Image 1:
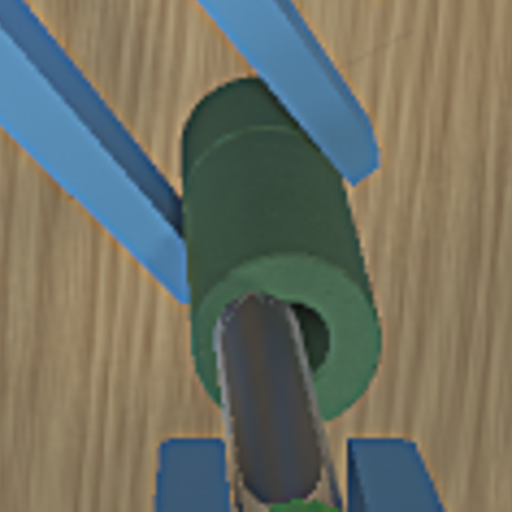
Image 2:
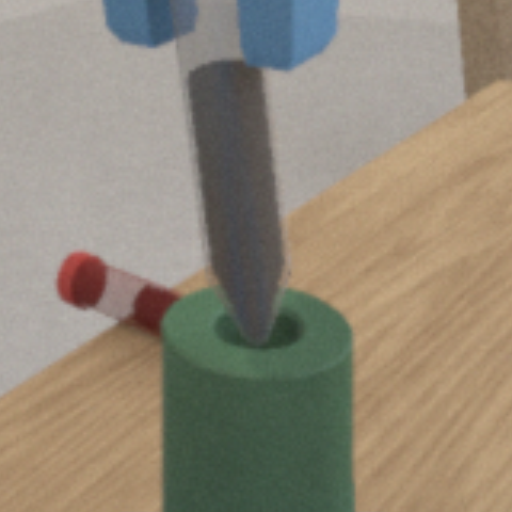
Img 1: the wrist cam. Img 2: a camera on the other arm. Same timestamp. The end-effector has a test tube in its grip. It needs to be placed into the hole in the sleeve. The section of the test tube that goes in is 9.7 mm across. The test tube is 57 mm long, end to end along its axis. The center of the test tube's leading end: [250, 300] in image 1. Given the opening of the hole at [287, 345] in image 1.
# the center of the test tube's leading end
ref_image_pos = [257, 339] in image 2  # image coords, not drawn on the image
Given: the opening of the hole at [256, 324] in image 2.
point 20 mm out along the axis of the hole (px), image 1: [308, 480]
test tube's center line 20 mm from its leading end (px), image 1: [267, 393]
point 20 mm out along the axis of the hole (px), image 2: [256, 160]
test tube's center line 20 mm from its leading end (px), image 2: [237, 175]
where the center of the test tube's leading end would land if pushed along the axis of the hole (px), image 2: [257, 364]
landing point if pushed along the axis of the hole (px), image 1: [248, 284]

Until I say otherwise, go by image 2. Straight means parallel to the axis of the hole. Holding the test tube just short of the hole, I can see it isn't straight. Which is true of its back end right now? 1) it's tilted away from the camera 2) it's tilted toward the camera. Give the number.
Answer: 2

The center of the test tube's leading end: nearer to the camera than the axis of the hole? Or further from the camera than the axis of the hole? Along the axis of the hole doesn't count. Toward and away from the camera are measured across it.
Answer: nearer

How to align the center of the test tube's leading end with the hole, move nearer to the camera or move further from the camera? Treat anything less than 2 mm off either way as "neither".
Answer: further

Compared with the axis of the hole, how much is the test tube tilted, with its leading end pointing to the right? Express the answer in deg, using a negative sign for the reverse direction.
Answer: 6

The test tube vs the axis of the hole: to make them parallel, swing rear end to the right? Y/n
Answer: yes

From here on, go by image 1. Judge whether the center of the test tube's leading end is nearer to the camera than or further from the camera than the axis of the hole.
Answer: nearer

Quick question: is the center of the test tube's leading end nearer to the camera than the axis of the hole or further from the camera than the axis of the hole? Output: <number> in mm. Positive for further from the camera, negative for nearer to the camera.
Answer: -8.5
